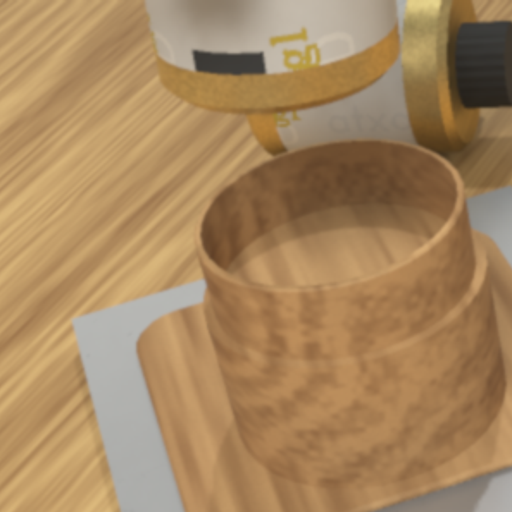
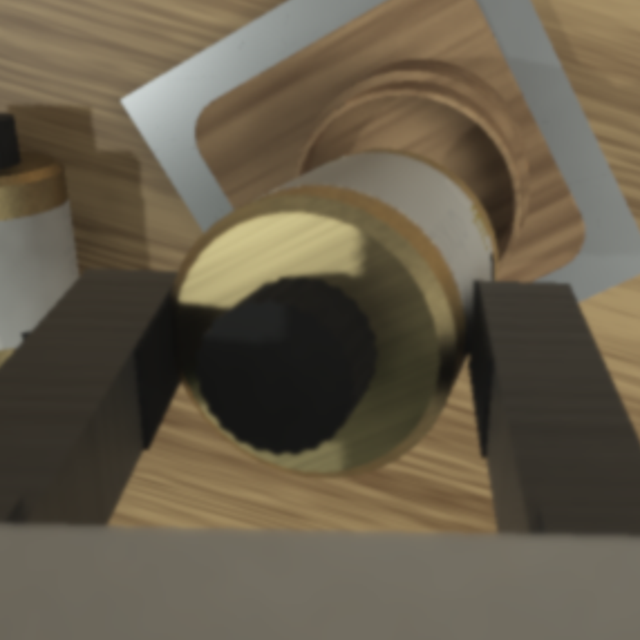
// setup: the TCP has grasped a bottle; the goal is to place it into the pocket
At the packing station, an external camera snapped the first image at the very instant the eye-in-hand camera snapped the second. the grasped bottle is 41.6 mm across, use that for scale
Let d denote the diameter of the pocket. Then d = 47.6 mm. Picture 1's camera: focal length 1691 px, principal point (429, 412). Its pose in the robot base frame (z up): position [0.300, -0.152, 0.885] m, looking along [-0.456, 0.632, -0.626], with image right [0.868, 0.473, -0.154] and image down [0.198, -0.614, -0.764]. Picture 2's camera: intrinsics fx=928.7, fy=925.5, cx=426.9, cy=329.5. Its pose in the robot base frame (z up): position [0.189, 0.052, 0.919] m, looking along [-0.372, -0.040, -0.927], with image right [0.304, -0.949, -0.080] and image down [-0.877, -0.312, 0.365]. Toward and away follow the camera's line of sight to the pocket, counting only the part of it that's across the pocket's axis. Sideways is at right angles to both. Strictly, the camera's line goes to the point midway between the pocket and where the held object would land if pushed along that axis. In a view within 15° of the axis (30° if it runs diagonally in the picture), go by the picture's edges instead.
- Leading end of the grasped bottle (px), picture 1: (281, 69)
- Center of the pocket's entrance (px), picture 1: (328, 209)
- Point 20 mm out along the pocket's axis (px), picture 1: (306, 113)
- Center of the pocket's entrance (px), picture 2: (404, 207)
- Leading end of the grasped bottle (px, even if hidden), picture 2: (389, 258)
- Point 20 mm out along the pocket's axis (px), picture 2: (394, 232)
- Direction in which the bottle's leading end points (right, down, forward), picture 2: [0.19, -0.31, 0.93]
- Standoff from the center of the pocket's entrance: 28.8 mm
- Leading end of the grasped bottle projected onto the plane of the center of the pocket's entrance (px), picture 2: (405, 219)
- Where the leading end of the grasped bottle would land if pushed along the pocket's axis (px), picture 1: (314, 209)
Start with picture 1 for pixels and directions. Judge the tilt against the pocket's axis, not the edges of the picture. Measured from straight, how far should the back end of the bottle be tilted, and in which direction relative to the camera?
4.8°, toward the camera
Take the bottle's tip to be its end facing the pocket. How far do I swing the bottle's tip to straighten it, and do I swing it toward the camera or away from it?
4.8°, away from the camera
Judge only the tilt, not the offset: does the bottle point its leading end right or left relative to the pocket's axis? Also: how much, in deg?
Left, 4.9°
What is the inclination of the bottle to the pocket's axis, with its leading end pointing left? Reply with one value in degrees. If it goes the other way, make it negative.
+4.9
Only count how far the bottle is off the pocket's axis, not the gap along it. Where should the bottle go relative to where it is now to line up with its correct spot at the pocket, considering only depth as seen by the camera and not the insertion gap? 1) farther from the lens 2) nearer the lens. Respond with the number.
2
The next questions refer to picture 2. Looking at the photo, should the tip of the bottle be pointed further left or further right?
It should be pointed further left.
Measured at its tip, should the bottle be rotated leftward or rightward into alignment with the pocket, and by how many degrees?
Leftward, 6.9°
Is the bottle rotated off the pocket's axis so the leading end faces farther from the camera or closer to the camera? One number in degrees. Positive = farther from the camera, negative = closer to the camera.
+0.3
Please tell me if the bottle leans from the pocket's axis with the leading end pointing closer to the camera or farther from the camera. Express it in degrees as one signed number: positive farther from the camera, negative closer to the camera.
+0.3
